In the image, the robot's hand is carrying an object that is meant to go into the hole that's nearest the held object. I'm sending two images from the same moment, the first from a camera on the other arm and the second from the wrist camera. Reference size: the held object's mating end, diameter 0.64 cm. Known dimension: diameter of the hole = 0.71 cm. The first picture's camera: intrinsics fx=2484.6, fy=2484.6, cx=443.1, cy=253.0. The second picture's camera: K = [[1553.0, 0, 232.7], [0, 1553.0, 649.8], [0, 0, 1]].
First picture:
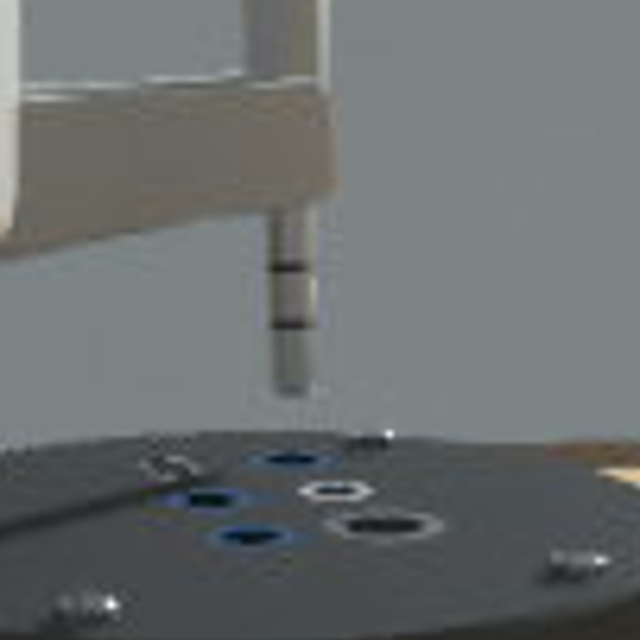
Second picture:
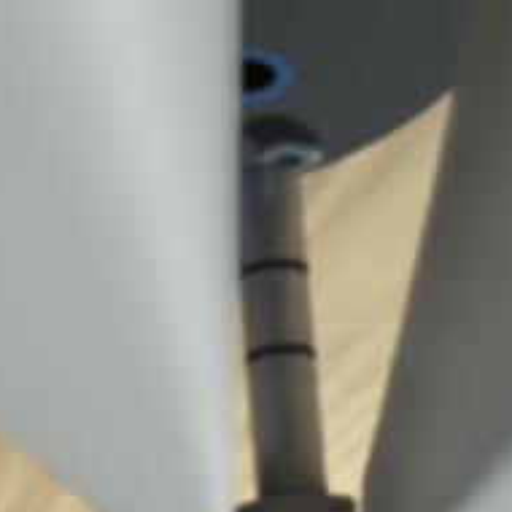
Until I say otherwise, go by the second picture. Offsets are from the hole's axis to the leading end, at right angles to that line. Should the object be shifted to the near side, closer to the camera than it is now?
Yes

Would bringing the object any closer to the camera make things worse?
No

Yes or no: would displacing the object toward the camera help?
Yes

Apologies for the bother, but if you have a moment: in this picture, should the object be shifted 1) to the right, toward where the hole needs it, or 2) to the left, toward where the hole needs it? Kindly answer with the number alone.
2

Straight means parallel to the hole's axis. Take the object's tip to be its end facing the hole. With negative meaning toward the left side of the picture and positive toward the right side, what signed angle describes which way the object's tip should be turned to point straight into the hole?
+4.5°

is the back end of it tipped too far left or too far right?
right
